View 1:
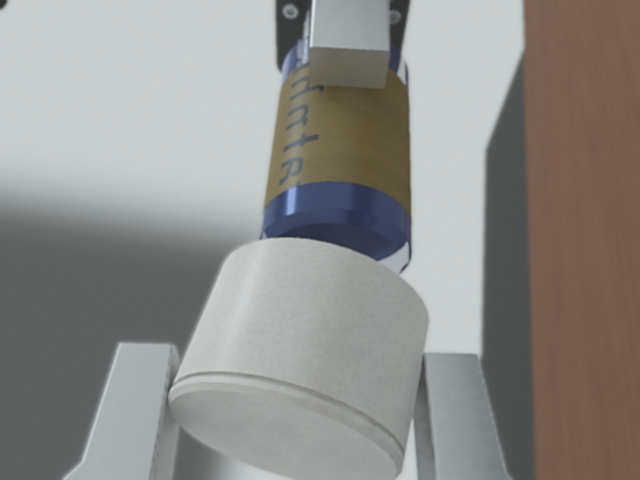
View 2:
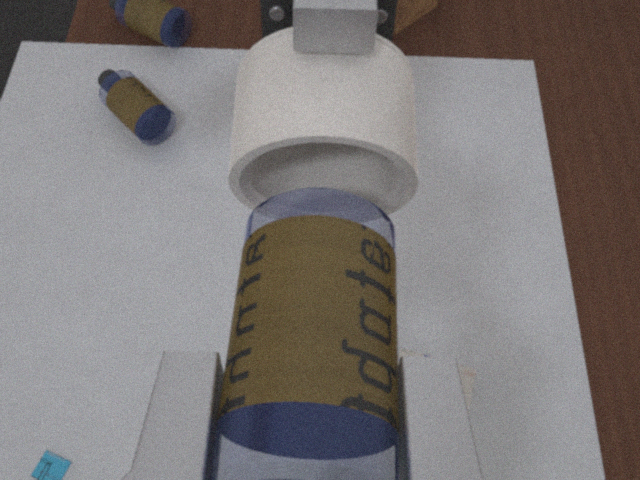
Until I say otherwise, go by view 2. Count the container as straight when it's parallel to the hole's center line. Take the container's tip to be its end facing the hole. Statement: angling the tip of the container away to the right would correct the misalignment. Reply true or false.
false
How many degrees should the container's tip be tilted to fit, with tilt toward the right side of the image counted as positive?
-2.1°
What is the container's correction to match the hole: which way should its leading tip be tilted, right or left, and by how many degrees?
Left, 2.1 degrees
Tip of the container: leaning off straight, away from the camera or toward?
Away
